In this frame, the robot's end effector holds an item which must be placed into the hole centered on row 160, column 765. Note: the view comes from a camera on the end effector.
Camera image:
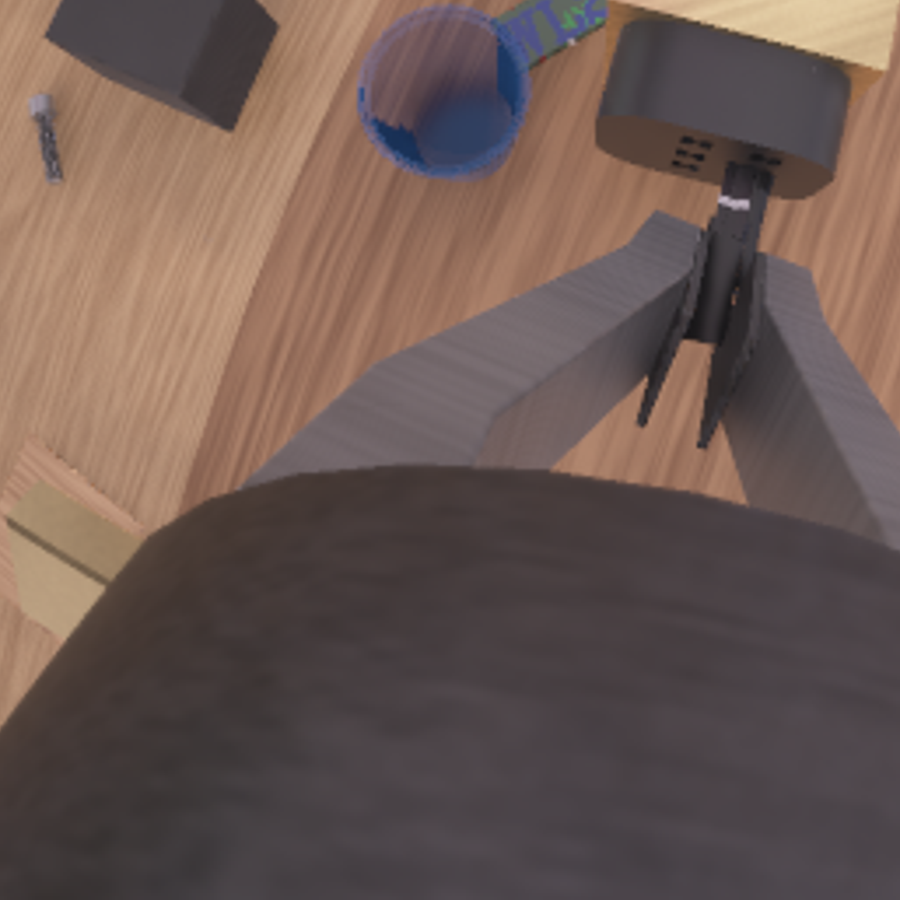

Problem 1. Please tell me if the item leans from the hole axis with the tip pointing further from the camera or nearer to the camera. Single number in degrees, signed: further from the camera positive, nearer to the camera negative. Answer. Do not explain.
0.0
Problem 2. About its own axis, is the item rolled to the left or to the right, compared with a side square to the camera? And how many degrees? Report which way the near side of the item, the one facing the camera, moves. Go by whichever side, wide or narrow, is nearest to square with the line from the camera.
Unclear from this view: probably between 17.0° left and 38.0° right. A closer look or another angle would help.
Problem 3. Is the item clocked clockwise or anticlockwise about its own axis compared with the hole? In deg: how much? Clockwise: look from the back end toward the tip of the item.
Unclear from this view: probably between 11.0° clockwise and 44.0° anticlockwise. A closer look or another angle would help.
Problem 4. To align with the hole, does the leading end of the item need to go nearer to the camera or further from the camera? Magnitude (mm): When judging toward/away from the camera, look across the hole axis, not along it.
Hard to tell from this view: probably between 10.0 mm nearer and 0.0 mm. A closer look or another angle would help.
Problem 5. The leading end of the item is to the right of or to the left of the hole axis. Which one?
left
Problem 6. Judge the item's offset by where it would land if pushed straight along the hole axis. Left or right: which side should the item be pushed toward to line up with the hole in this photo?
right
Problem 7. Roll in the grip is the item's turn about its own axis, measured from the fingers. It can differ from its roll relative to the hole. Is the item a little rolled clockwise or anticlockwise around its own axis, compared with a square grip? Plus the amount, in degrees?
Hard to tell from this view: somewhere between 14.0° clockwise and 41.0° anticlockwise. A closer look or another angle would help.
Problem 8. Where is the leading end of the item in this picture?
[742, 166]
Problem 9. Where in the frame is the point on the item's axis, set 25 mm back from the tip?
[709, 319]
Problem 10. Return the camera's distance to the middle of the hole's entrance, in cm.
15.1 cm
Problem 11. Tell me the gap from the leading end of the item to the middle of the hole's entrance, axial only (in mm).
1.2 mm
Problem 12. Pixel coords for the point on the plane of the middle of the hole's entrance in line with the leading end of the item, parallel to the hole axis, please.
[743, 159]
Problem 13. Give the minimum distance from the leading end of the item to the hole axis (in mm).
4.3 mm
